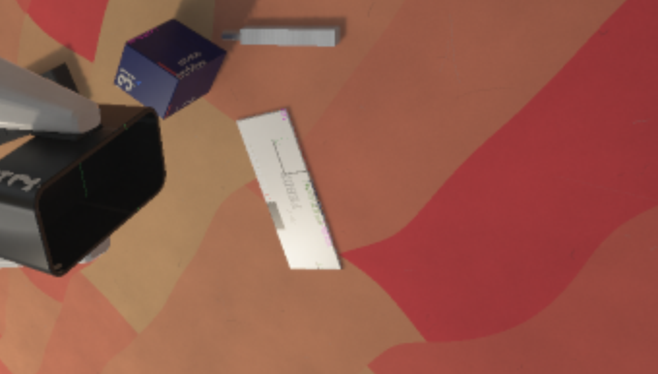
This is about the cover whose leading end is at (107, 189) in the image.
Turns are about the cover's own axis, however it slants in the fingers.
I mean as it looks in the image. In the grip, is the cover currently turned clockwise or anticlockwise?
anticlockwise

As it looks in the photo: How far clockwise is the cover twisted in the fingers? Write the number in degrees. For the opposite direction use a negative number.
-8.5

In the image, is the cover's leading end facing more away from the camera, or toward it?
toward
